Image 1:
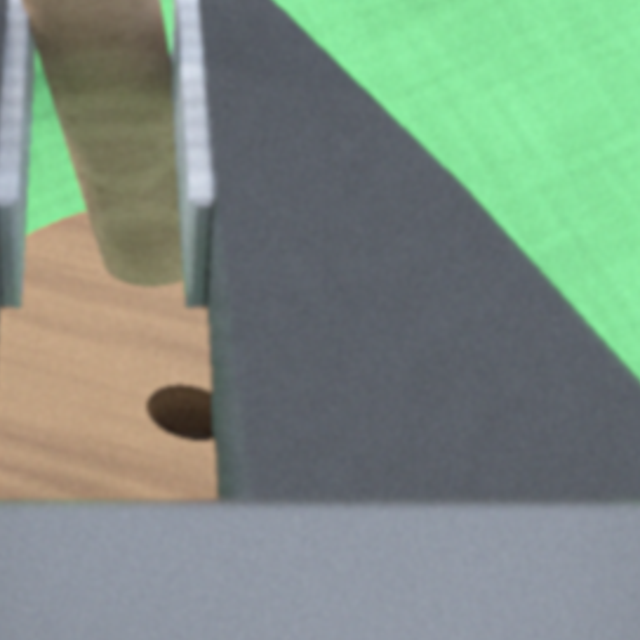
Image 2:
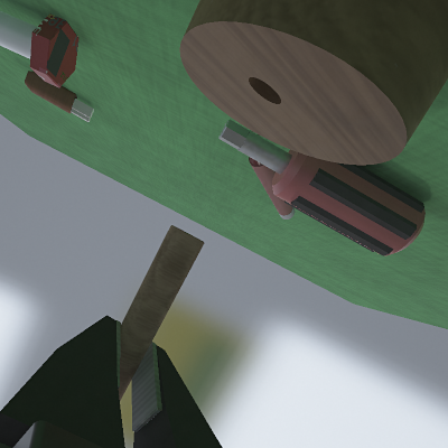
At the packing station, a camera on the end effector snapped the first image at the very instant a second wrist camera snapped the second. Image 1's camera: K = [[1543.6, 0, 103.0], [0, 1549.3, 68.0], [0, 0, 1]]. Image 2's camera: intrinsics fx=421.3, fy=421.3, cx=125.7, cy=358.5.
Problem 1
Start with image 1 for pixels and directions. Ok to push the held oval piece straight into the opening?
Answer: Not yet. Twist the held oval piece 18° clockwise, as seen from its rear end. Move the held oval piece 3 mm to the near side. Then push it straight in.
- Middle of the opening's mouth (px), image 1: (190, 412)
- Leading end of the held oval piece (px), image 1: (155, 258)
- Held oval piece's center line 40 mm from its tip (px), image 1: (104, 52)
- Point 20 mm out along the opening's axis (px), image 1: (175, 353)
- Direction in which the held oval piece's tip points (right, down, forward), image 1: [0.14, 0.55, 0.82]
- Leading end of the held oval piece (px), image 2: (188, 233)
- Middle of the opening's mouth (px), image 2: (265, 91)
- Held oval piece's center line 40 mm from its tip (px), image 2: (127, 350)
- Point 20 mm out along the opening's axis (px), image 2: (226, 165)
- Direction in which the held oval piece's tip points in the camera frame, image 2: [0.44, -0.85, -0.29]
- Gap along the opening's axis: 40 mm
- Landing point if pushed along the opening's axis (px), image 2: (260, 93)
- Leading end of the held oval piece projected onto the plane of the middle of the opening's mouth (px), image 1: (187, 392)
